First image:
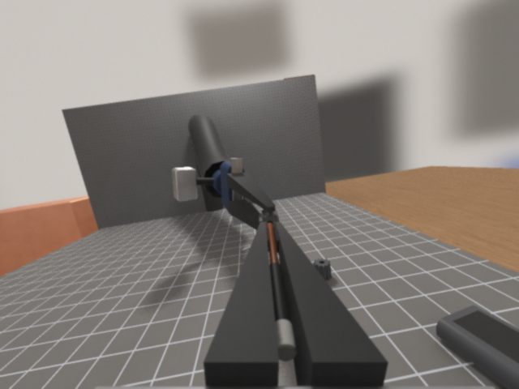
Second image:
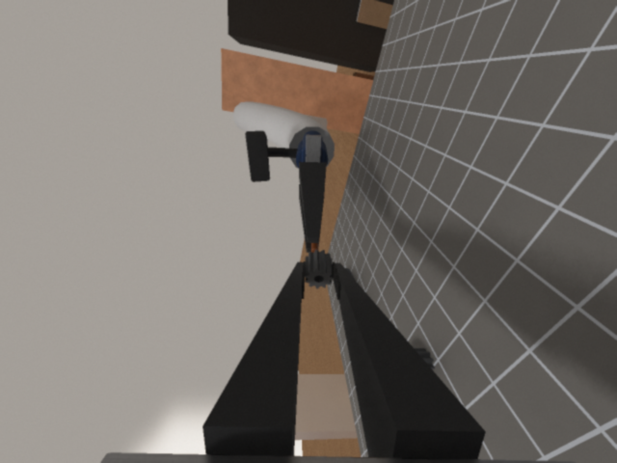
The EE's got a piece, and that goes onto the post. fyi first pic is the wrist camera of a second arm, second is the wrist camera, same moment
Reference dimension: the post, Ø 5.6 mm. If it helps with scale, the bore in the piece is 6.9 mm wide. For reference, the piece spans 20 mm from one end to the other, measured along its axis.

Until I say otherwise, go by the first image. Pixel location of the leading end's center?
(269, 224)

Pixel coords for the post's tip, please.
(269, 225)

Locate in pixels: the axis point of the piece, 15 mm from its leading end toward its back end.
(268, 218)

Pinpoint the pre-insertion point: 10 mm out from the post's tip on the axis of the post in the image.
(269, 221)

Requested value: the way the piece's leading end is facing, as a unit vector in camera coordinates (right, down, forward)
[0.00, 0.26, -0.97]

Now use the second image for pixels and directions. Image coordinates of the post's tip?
(315, 251)

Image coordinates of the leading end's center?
(318, 259)

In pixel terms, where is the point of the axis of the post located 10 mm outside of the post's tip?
(315, 260)

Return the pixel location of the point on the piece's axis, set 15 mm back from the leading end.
(318, 273)

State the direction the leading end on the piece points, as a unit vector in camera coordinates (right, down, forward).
[0.02, -0.59, 0.81]

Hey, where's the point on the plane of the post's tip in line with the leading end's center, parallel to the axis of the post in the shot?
(318, 251)

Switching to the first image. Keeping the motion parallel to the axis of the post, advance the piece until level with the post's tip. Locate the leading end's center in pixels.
(270, 227)

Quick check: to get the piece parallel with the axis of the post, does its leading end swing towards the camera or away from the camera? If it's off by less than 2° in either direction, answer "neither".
neither
